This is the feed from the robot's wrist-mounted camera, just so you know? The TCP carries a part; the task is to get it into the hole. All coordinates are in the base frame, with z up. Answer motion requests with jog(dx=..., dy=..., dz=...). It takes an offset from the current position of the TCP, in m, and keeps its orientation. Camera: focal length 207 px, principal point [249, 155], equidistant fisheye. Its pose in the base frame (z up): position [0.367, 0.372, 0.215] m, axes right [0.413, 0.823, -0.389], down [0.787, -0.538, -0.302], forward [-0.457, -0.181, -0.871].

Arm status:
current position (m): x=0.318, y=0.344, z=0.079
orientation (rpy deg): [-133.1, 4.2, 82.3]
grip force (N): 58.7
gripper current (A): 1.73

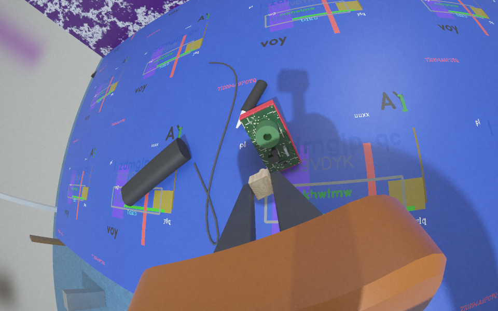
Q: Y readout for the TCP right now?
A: 0.344 m

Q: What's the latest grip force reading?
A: 58.7 N
